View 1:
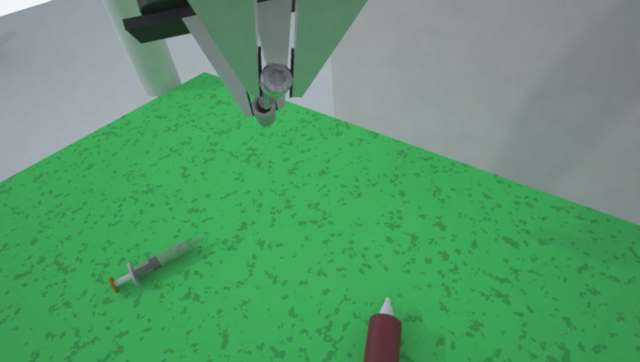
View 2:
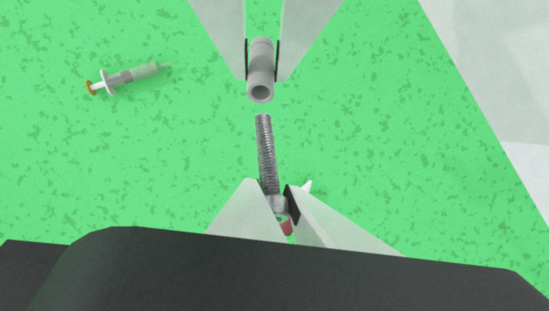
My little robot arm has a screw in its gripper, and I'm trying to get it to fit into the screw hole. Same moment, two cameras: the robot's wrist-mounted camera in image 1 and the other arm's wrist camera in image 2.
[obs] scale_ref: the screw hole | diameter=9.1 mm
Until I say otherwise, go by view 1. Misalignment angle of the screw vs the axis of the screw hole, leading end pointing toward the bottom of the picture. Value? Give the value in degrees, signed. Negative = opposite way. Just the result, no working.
-1
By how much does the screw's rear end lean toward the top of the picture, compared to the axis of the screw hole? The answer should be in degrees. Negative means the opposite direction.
-1
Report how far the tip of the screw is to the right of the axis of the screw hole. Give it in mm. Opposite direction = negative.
1.7
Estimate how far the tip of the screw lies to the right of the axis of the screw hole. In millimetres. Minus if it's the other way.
1.7
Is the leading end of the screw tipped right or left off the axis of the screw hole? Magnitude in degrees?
6° left
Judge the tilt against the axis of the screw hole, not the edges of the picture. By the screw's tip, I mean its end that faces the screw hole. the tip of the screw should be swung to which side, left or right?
right
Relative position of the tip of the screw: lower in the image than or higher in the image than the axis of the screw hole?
lower
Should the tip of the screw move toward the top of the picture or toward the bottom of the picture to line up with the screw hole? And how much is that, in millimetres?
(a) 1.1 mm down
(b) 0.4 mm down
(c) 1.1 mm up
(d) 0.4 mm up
c
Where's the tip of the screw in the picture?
x=266, y=101
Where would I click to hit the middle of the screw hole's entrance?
x=263, y=104
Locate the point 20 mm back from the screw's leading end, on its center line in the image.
x=269, y=93
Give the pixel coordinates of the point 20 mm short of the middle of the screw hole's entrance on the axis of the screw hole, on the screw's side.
x=262, y=96
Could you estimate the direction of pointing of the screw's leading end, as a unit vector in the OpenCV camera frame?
[-0.23, -0.04, 0.97]
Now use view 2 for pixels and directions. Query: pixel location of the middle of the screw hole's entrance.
x=260, y=93
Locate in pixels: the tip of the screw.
x=262, y=117
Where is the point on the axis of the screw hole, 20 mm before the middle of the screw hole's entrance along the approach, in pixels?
x=259, y=126
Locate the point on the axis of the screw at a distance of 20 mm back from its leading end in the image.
x=266, y=155
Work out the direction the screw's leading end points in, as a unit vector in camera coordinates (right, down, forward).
[-0.10, -0.85, 0.52]
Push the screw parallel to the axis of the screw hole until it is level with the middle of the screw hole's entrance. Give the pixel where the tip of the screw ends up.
x=263, y=96
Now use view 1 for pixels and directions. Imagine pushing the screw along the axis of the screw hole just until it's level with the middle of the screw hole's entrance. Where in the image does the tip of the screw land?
x=266, y=106
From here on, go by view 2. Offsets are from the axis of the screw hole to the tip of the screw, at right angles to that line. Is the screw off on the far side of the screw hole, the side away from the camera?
Yes
